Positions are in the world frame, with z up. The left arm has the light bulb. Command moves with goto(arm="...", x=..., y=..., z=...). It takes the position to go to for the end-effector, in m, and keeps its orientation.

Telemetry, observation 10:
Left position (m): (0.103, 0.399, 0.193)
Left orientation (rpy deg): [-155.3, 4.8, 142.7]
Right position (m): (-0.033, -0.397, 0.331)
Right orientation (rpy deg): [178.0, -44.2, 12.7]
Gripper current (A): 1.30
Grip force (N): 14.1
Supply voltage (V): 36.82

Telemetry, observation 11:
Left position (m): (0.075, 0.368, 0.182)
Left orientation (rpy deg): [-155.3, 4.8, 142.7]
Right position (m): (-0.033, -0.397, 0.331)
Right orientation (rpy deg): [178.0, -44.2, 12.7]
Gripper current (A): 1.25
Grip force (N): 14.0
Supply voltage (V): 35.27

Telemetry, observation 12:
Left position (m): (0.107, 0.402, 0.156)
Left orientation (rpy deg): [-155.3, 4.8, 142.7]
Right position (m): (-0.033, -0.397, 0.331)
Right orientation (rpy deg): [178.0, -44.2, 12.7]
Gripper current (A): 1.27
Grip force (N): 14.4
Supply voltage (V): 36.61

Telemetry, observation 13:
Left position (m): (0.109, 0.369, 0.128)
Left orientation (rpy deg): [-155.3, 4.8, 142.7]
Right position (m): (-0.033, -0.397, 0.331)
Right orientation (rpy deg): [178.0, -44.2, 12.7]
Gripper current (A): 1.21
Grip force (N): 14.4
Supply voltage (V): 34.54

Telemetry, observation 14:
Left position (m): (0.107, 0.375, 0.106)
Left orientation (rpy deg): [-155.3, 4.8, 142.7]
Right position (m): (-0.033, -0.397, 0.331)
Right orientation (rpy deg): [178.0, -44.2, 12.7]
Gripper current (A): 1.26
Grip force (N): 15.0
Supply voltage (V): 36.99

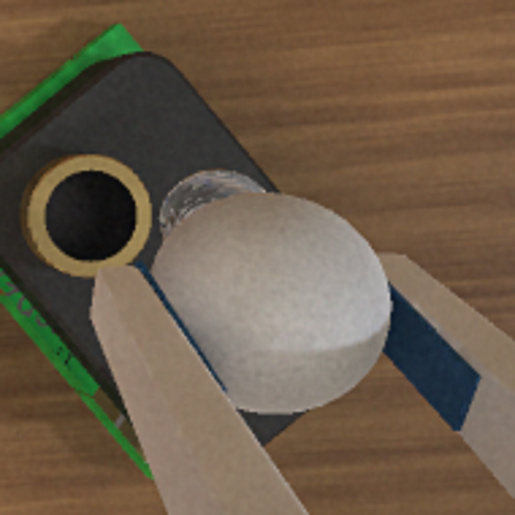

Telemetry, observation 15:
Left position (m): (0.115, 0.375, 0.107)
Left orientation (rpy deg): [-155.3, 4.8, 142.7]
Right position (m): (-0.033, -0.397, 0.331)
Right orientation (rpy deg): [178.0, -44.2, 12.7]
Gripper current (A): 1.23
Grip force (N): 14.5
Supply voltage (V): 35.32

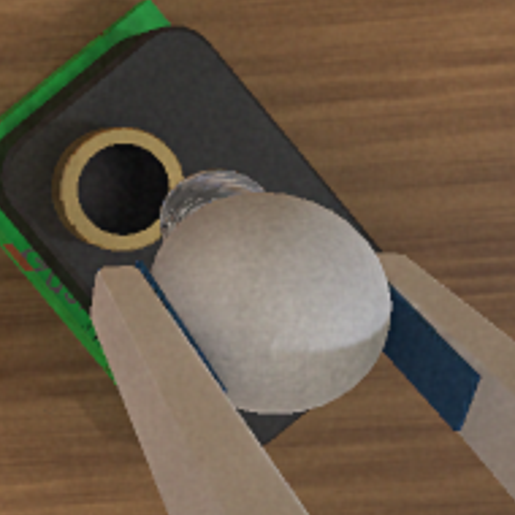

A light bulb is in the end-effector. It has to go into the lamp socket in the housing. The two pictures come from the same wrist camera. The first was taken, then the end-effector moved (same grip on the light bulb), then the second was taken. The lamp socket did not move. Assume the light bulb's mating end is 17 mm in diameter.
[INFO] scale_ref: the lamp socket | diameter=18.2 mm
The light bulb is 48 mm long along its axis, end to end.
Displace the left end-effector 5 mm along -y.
goto(arm="left", x=0.115, y=0.370, z=0.107)
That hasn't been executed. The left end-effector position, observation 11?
(0.075, 0.368, 0.182)
